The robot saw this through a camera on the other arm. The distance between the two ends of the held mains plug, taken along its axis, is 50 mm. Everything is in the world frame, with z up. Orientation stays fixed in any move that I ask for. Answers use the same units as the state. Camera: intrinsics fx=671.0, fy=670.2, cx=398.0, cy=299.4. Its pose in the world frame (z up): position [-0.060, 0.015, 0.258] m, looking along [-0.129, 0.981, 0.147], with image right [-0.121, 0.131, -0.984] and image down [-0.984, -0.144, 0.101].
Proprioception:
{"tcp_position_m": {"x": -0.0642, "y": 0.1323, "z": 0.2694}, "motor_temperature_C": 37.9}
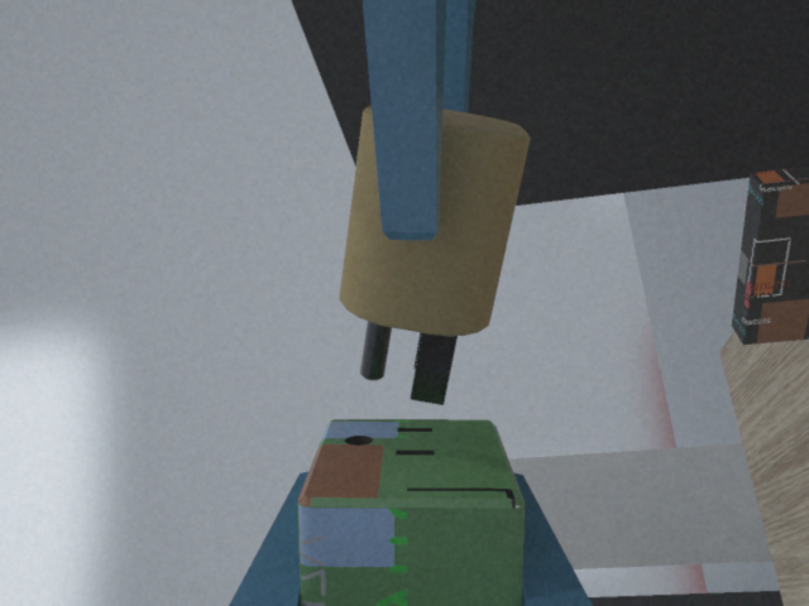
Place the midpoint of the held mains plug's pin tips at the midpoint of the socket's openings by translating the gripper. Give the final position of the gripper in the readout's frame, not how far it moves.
{"x": -0.0758, "y": 0.1321, "z": 0.2733}
